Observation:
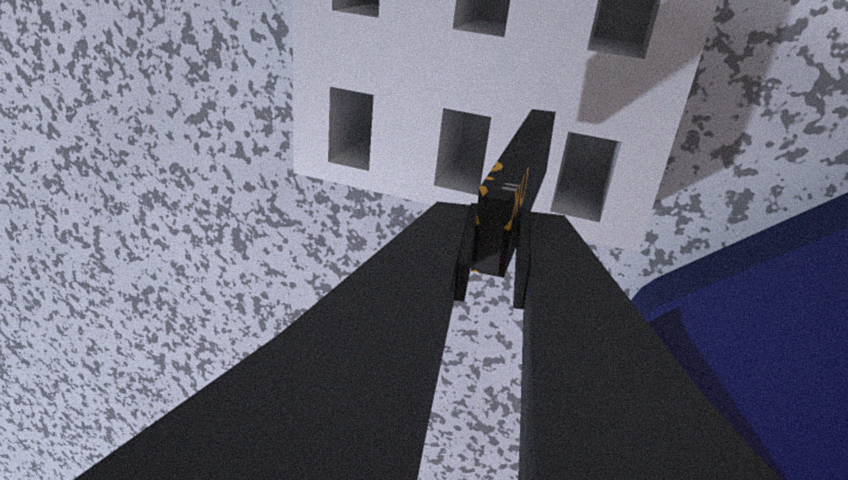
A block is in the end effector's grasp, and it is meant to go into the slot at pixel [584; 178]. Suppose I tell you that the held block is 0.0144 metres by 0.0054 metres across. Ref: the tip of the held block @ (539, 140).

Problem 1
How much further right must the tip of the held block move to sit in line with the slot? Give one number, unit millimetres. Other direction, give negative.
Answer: +13.0
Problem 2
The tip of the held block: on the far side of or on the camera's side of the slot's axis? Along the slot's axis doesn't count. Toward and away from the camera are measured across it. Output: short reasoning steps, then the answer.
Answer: Tip at (539, 140), slot at (584, 178)
Gap along the axis ≈ 12.1 mm
Pushed straight in, it lands at (546, 127)
Its miss has a component of 38.1 px towards the camera
Scale that way ≈ 3.87 px/mm
Offset = 38.1 / 3.87 = 9.8 mm
Answer: camera's side
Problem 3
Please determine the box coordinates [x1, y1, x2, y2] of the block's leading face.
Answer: [528, 112, 551, 166]
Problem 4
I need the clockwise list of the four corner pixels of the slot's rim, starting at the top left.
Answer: (568, 131), (622, 141), (599, 222), (549, 211)
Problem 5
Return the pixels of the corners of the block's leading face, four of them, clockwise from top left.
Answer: (535, 112), (551, 114), (543, 166), (528, 164)
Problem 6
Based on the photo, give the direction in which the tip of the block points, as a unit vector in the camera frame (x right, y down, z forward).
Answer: [0.31, -0.42, 0.85]
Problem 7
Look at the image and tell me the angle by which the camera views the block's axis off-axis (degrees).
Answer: 17
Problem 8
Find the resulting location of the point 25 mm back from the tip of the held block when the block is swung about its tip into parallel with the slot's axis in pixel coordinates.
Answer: (522, 174)
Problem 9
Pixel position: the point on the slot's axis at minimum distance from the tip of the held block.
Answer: (580, 194)
